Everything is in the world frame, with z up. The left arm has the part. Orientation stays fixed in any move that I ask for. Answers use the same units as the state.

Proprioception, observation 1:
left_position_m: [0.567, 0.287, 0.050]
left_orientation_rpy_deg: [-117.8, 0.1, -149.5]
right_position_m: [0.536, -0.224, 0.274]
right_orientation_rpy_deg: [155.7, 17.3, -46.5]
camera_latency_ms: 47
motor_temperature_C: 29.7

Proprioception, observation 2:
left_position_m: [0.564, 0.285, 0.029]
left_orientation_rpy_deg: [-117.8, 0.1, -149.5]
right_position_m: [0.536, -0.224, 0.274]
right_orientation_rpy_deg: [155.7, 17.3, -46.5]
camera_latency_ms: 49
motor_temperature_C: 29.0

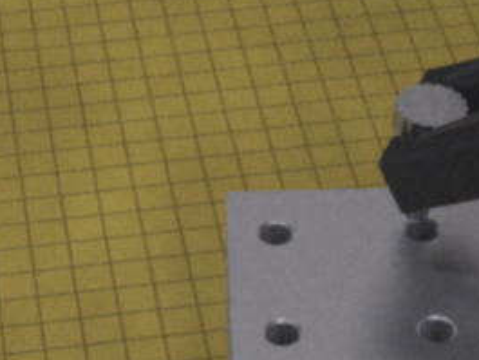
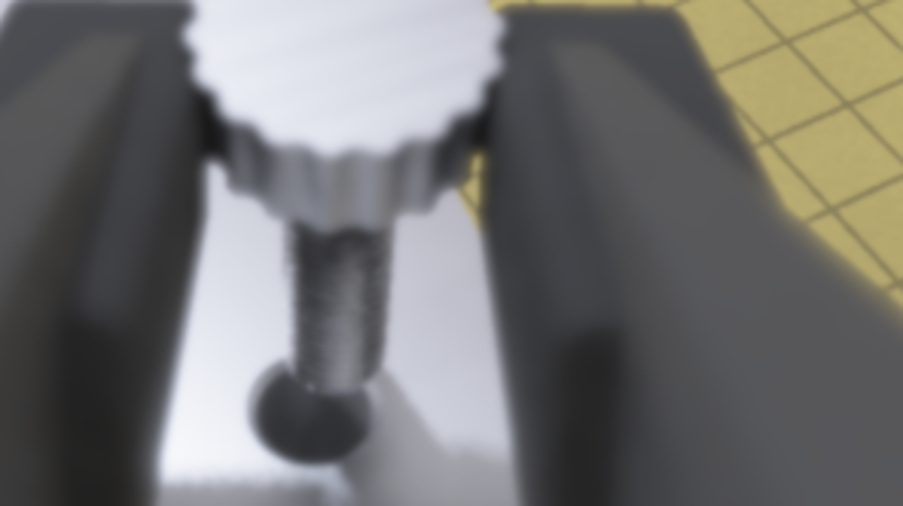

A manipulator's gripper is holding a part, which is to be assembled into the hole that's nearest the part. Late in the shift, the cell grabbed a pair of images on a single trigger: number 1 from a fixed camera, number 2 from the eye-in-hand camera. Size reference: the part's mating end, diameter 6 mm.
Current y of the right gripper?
-0.224
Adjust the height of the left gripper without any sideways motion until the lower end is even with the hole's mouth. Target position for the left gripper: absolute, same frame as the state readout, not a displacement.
[0.564, 0.285, 0.026]
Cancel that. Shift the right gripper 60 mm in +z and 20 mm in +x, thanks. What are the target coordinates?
[0.556, -0.224, 0.334]
